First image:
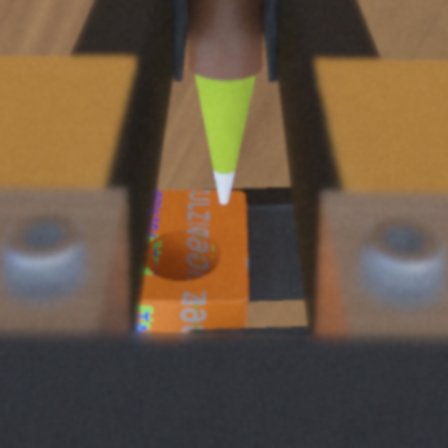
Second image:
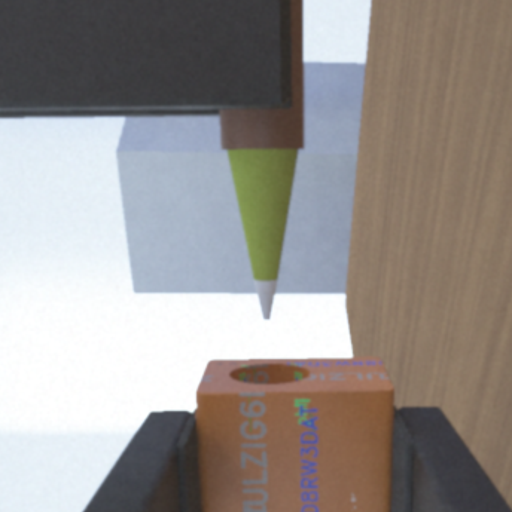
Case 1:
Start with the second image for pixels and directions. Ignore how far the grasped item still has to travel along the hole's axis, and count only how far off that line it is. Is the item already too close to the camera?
Yes
